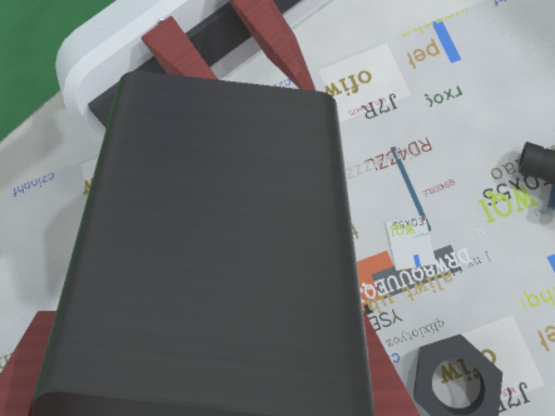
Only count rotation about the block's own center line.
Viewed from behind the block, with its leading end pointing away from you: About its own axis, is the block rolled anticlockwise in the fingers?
No
